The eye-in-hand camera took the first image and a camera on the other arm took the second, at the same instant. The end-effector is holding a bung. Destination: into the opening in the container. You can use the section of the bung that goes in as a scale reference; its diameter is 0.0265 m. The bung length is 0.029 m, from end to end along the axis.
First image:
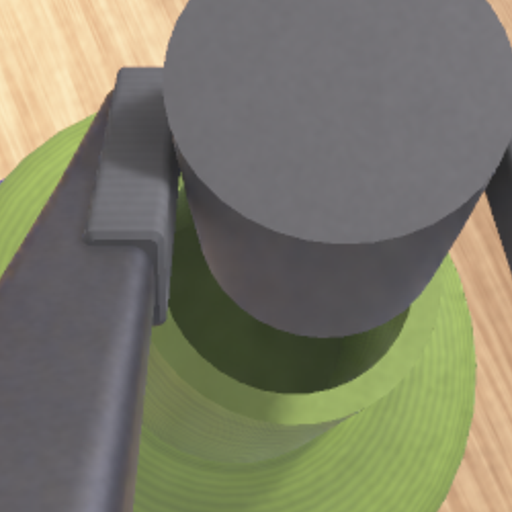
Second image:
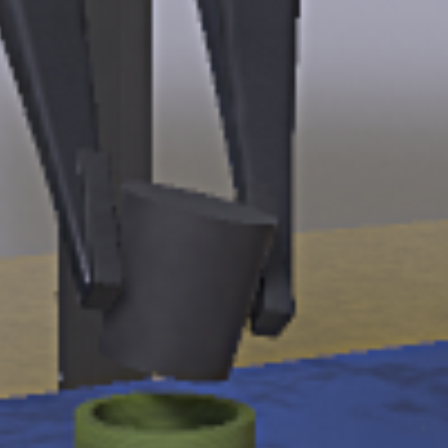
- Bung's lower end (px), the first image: [321, 217]
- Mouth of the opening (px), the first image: [288, 262]
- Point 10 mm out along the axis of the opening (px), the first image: [312, 235]
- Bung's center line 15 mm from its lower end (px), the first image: [330, 153]
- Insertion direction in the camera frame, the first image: [-0.20, 0.36, 0.91]
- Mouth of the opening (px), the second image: [165, 412]
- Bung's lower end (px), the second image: [163, 361]
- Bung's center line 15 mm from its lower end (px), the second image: [182, 281]
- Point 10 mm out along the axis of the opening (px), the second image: [165, 358]
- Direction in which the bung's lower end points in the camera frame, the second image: [-0.23, 0.92, 0.33]
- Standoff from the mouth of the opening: 9.9 mm
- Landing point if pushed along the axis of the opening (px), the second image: [163, 414]
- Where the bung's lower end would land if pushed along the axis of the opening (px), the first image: [298, 245]
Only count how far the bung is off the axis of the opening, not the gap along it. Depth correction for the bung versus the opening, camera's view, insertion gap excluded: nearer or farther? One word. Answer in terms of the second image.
farther
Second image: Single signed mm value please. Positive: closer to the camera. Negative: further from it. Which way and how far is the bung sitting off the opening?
2.1
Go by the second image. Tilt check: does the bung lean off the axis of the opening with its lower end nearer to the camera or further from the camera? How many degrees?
1° further
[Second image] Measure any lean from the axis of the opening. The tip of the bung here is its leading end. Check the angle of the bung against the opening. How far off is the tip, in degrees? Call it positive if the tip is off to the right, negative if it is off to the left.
-12°
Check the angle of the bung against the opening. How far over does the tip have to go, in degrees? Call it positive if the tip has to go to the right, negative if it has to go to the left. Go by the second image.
+12°
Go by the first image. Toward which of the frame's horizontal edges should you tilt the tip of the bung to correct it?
Toward the top edge
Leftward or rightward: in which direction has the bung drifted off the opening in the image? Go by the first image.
Rightward
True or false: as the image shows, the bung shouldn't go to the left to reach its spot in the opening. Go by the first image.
False
